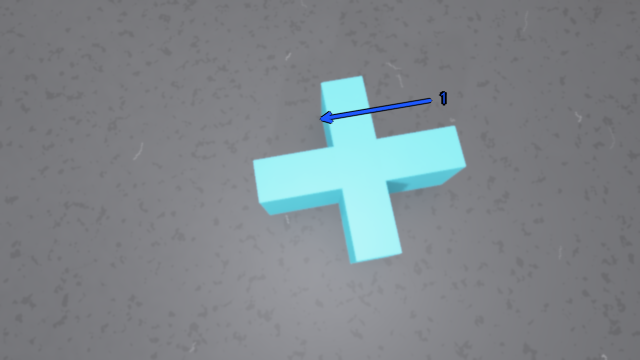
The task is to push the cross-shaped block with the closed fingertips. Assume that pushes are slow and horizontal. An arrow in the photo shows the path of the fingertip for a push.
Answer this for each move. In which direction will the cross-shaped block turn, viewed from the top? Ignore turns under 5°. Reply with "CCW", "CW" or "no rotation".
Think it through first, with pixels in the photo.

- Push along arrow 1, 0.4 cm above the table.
Center of mass: (355, 173)
Path: (429, 100) to (322, 118)
Looking along the push, its line passes 3.5 cm right of the center of mass.
Pushing on the right turns it counterclockwise.
Answer: CCW
